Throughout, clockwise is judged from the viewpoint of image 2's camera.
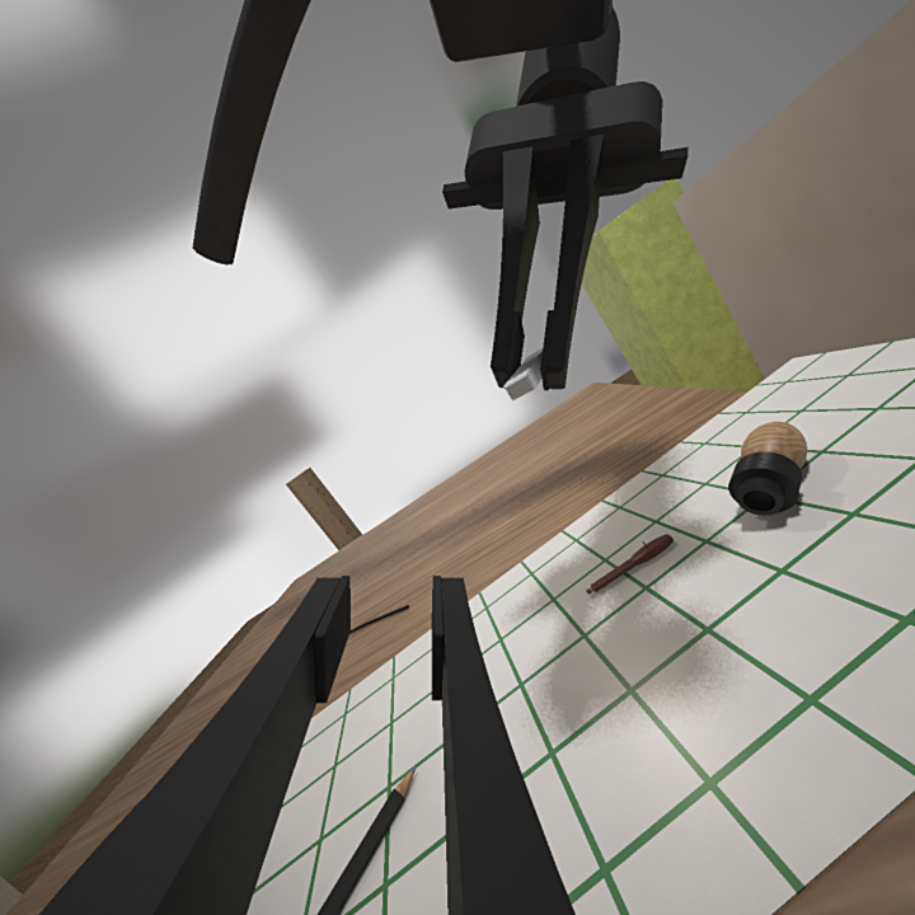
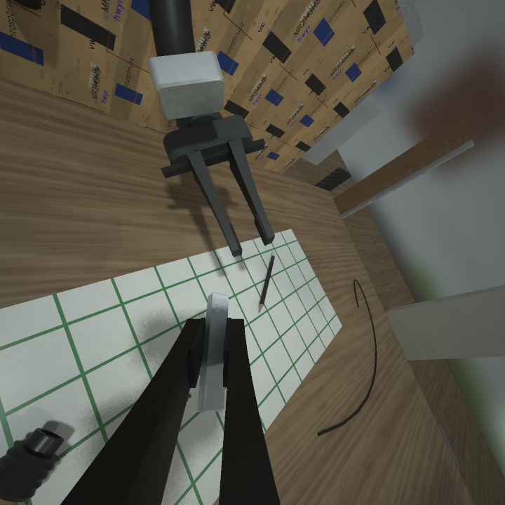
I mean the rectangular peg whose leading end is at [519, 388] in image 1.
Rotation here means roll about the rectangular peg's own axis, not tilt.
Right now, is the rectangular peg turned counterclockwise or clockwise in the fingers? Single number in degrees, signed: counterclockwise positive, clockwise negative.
-31

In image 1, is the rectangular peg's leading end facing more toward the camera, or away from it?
Toward
